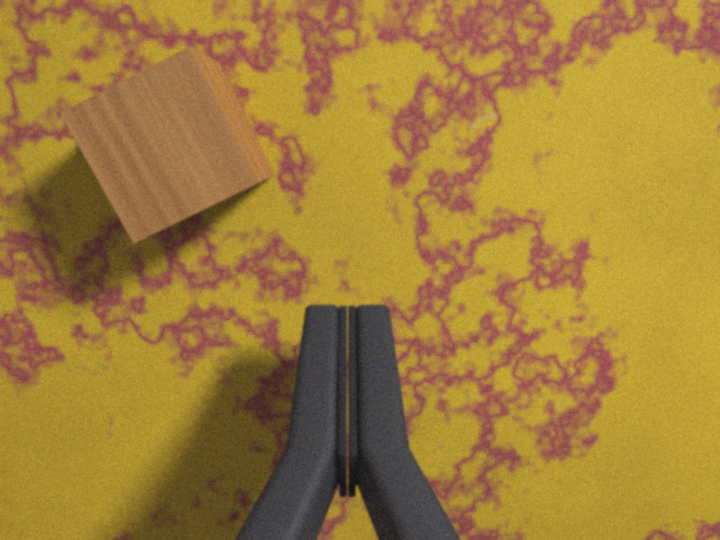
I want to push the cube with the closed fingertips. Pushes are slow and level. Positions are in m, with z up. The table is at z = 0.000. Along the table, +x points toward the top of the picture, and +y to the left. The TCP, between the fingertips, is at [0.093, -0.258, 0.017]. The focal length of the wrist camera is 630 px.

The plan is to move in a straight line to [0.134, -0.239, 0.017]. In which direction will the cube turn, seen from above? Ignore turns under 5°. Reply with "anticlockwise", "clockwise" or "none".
anticlockwise

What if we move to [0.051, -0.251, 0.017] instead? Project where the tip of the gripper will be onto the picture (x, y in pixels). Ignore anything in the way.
[312, 519]

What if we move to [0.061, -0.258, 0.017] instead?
[348, 475]

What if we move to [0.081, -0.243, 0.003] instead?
[280, 365]
